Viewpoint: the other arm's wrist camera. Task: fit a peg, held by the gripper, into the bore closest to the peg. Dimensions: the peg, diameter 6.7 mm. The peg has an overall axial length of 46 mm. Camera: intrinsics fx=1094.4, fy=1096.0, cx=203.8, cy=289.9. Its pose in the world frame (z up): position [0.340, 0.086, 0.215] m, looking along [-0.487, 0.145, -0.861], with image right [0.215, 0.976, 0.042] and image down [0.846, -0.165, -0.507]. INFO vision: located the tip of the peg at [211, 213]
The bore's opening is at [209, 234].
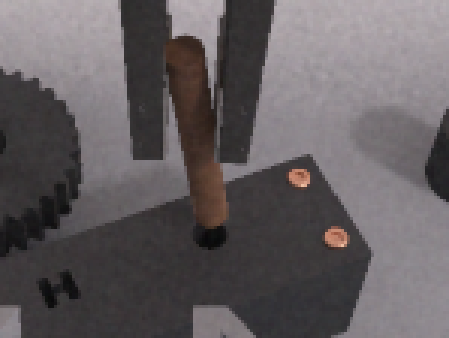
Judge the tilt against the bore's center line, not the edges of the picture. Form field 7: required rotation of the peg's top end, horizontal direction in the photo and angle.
Right, 8°

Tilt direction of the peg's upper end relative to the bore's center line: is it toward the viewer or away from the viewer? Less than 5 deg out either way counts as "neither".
neither

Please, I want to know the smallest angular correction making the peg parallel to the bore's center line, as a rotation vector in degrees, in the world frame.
[-8, 1, 0]

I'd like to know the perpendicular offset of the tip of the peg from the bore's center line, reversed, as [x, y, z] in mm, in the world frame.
[0.6, -0.1, 0.0]
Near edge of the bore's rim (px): [208, 249]
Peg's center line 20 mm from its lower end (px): [200, 150]
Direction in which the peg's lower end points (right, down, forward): [0.10, 0.50, 0.86]
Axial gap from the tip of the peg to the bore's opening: 6.6 mm
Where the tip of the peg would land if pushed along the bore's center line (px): [209, 232]
